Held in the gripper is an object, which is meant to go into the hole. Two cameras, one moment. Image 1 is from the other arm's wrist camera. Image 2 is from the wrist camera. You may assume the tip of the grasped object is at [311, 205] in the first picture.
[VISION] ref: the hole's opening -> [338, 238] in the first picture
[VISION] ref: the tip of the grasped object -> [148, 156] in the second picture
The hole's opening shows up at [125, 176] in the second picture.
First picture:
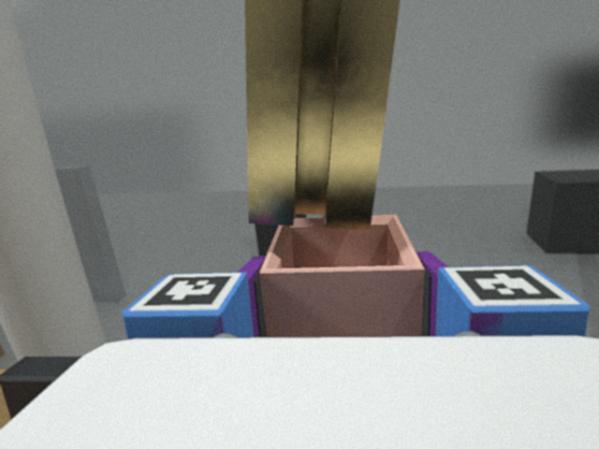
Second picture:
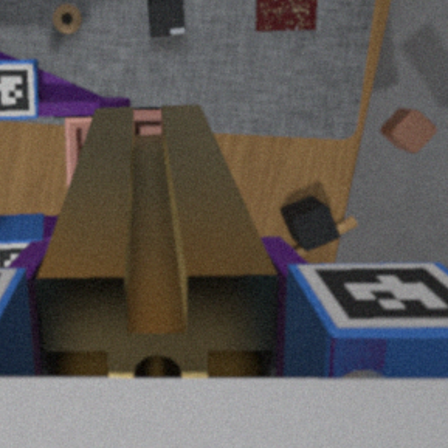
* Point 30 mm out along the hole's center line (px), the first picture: [334, 124]
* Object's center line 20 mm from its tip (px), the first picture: [315, 134]
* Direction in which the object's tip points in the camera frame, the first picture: [-0.05, 0.92, 0.39]
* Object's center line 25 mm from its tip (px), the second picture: [149, 184]
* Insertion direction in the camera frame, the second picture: [0.02, -0.22, 0.97]
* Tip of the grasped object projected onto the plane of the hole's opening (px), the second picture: [147, 151]
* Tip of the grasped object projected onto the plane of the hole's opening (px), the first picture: [312, 230]
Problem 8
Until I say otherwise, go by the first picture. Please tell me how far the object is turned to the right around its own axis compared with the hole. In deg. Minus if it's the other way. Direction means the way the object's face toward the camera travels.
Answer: 2
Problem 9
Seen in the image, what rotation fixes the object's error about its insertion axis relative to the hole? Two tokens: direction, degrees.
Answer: clockwise 2
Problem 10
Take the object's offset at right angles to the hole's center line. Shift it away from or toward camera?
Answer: Toward
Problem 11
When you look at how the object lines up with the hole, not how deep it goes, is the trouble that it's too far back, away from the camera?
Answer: Yes
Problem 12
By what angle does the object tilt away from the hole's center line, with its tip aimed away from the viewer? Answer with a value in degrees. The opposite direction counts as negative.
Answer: 3
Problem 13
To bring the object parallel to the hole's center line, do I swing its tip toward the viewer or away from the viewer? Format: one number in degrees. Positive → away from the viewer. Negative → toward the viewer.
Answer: -3
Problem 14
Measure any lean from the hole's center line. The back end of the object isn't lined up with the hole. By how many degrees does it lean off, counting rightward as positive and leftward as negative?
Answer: +7°
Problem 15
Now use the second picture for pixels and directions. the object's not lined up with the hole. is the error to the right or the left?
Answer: to the right
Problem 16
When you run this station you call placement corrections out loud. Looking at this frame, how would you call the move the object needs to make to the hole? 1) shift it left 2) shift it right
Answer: 1
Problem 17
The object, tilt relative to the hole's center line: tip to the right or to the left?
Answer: Right
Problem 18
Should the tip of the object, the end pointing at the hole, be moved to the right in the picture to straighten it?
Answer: No
